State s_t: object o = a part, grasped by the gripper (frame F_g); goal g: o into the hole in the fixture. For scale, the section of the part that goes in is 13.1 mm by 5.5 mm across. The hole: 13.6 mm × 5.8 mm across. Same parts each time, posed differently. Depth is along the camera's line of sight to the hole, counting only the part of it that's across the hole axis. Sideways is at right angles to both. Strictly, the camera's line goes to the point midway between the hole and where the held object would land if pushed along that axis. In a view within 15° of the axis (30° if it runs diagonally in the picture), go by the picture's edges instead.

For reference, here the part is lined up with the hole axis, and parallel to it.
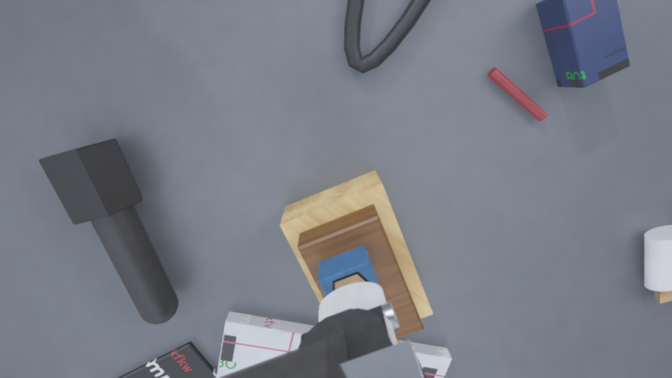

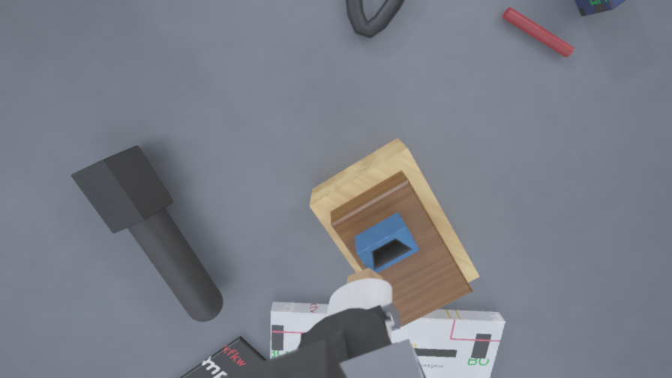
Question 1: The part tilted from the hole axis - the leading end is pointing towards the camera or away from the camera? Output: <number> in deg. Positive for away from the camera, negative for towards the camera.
-4
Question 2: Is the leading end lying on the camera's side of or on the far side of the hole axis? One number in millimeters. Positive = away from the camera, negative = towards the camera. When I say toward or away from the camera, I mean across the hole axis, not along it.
+6.7
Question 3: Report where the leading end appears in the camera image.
(362, 277)
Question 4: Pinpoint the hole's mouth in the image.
(388, 252)
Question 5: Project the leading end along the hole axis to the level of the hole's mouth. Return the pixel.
(362, 275)
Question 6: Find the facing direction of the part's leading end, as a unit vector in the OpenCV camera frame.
[0.15, -0.42, 0.90]
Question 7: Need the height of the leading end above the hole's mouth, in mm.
1.4 mm

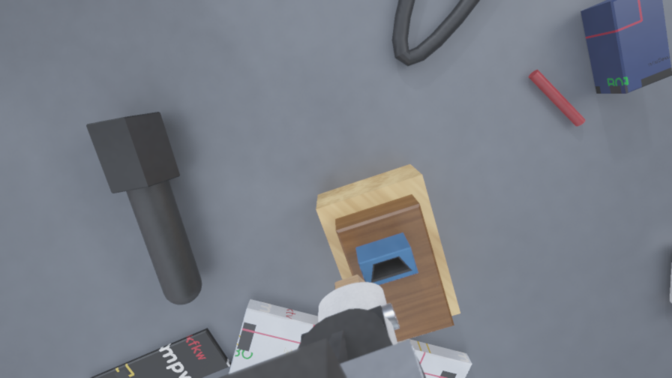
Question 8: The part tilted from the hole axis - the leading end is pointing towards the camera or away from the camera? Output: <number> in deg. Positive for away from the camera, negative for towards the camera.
-3
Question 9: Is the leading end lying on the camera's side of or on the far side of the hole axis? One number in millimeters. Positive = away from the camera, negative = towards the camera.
+2.8
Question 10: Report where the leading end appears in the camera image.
(348, 284)
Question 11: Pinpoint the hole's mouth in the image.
(388, 268)
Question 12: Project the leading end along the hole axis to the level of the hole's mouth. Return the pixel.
(348, 283)
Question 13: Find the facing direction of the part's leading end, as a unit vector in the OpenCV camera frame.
[-0.04, -0.31, 0.95]
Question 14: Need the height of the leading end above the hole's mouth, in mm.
0.3 mm

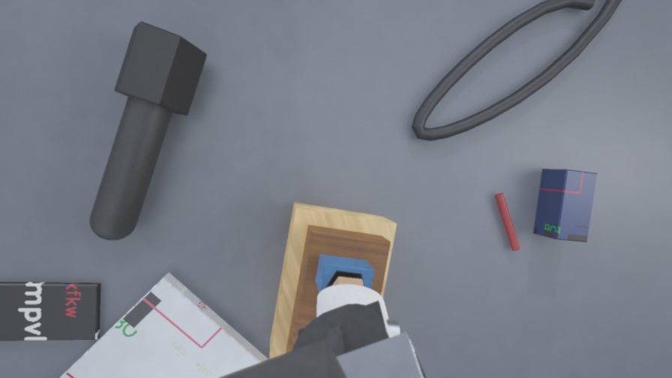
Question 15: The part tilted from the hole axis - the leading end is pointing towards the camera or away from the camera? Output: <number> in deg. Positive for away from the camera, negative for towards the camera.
-9
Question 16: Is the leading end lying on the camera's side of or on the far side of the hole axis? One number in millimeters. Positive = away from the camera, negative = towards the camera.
0.0
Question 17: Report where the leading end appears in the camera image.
(348, 284)
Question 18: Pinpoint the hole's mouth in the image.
(347, 281)
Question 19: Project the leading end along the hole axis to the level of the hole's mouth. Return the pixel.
(347, 281)
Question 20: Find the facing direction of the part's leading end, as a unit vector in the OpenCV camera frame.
[-0.04, -0.31, 0.95]
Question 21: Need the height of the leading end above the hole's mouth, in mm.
3.0 mm

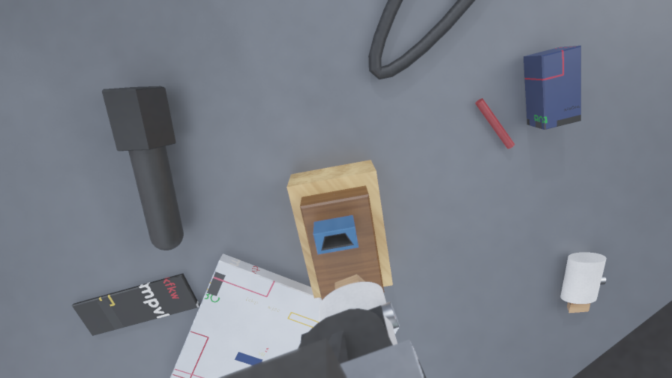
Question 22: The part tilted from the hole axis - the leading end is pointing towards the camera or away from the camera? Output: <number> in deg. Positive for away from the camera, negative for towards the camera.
+2
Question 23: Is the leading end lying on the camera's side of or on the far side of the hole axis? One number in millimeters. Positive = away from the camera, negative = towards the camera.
-1.5
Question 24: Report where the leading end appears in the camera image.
(348, 284)
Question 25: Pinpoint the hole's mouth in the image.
(336, 241)
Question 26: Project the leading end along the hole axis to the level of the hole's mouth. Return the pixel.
(343, 237)
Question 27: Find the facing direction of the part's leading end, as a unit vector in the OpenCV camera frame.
[-0.04, -0.31, 0.95]
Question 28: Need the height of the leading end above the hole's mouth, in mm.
35.0 mm

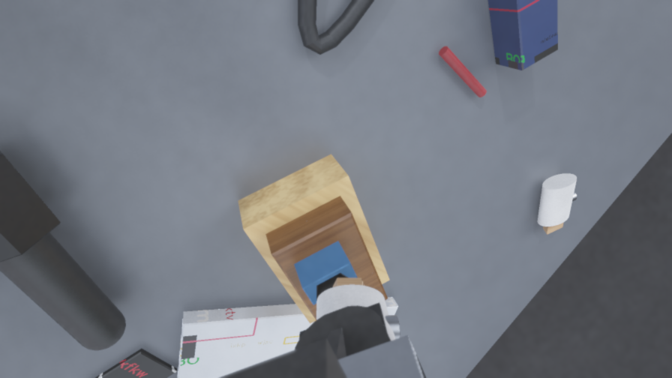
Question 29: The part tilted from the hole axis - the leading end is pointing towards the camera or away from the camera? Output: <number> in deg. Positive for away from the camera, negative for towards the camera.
+17
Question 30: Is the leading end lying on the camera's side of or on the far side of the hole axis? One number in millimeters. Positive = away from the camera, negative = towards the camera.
-0.2
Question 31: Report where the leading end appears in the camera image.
(348, 284)
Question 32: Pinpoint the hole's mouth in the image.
(331, 284)
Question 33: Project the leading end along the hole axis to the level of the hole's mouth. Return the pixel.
(345, 277)
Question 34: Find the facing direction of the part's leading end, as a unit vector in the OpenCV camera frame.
[-0.04, -0.31, 0.95]
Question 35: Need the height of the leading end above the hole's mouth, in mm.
3.4 mm

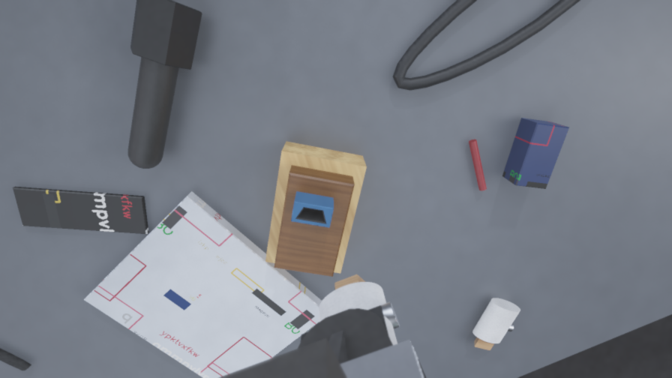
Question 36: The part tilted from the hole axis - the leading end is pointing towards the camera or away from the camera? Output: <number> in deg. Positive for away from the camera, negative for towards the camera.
+3
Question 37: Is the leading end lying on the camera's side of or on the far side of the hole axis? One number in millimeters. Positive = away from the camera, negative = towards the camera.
+4.1
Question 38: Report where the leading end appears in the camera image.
(348, 284)
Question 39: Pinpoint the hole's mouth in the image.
(312, 215)
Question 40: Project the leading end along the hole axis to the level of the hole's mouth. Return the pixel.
(343, 222)
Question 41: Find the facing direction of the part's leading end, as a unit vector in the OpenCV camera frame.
[-0.04, -0.31, 0.95]
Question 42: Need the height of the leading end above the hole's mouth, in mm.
48.1 mm

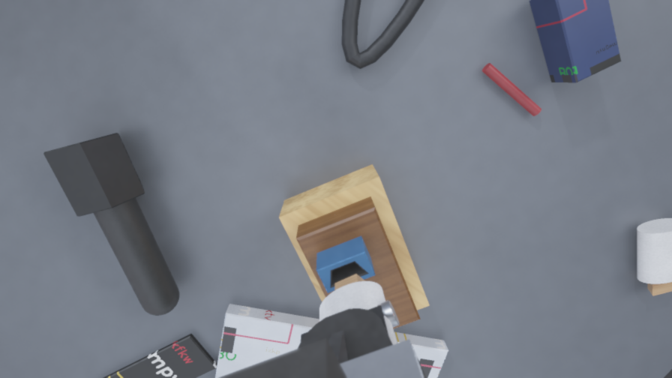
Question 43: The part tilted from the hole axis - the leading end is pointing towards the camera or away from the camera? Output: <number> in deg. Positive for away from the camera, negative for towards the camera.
0
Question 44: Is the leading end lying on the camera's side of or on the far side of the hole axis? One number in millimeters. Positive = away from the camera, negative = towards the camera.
+1.9
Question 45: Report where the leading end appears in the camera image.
(348, 284)
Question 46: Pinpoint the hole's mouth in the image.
(346, 273)
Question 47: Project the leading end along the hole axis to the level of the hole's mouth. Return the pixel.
(348, 277)
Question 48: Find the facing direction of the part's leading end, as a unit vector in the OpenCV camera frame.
[-0.04, -0.31, 0.95]
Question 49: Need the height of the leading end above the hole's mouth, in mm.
4.1 mm
